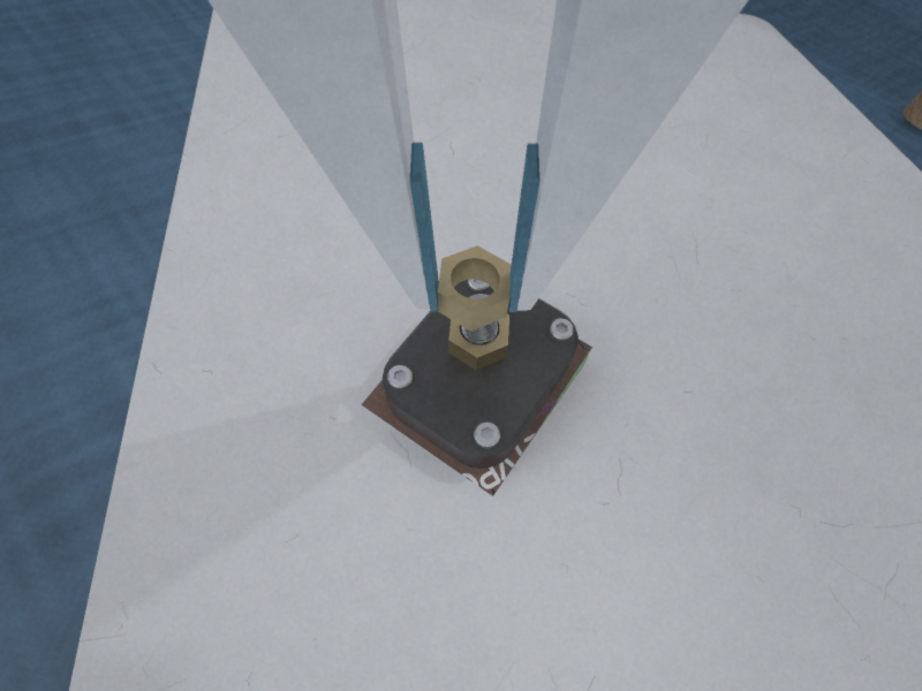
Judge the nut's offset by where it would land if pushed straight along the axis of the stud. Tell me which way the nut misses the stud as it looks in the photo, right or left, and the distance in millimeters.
Left, 1.8 millimeters

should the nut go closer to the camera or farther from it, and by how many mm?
farther from the camera, 2.9 mm

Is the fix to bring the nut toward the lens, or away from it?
Away from the lens, 2.9 mm.

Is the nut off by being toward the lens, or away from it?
Toward the lens, 2.9 mm.
